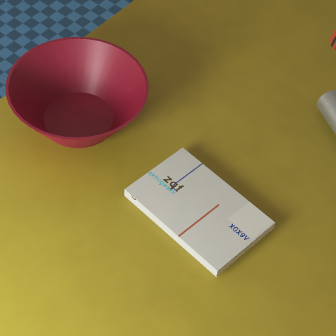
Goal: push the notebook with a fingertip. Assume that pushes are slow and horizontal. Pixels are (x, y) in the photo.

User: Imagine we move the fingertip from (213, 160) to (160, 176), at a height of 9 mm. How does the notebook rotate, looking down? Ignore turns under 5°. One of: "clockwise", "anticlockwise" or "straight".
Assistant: anticlockwise
